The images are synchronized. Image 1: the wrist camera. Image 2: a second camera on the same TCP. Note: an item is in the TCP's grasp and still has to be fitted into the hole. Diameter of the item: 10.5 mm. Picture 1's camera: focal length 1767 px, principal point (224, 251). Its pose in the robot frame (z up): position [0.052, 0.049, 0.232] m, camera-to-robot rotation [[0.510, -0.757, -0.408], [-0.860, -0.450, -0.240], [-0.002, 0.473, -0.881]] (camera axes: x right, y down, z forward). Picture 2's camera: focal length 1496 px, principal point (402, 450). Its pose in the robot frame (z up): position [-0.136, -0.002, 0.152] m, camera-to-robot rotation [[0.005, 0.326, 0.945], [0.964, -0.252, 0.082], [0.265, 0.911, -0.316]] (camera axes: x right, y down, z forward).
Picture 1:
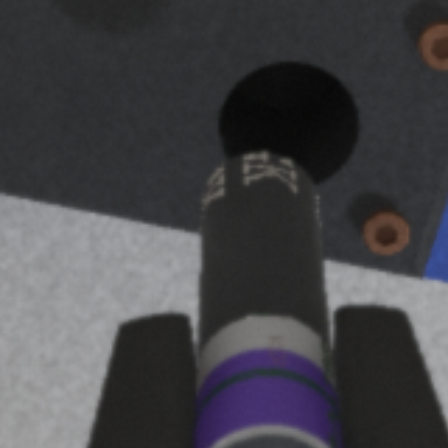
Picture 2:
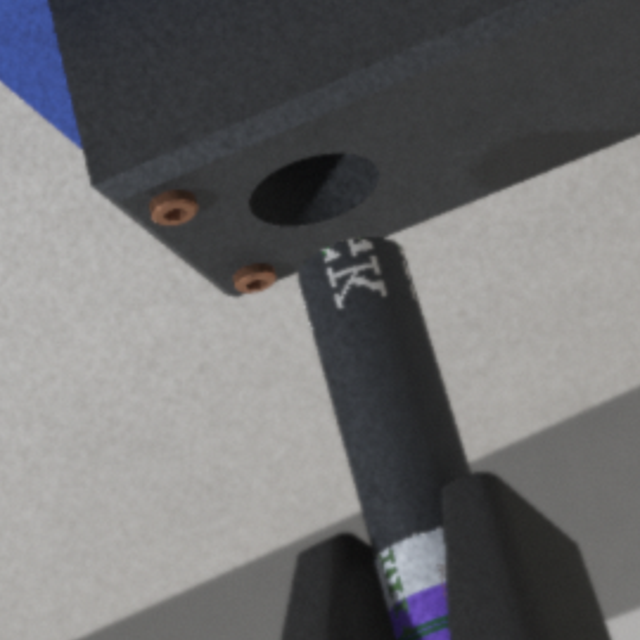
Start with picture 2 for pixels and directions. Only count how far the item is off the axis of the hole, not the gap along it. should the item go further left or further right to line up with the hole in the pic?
further left
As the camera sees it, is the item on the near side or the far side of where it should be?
the near side
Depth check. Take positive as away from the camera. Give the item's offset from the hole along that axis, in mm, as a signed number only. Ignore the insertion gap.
-4
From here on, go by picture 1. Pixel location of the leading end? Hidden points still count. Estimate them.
(259, 203)
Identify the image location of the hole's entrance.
(288, 127)
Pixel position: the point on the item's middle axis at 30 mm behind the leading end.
(265, 382)
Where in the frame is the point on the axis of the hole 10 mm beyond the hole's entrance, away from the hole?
(292, 173)
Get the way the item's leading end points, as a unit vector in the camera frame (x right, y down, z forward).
[0.00, -0.47, 0.88]
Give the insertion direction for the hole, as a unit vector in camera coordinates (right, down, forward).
[0.00, -0.47, 0.88]
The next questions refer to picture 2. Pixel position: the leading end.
(349, 262)
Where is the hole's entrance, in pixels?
(314, 191)
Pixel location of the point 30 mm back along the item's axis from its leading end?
(435, 557)
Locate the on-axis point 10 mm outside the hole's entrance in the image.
(339, 278)
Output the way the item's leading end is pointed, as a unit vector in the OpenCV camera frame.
[-0.26, -0.91, 0.32]
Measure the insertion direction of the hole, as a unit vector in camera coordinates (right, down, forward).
[-0.26, -0.91, 0.32]
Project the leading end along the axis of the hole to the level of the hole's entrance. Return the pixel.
(322, 168)
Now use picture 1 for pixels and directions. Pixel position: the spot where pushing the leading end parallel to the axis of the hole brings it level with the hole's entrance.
(257, 154)
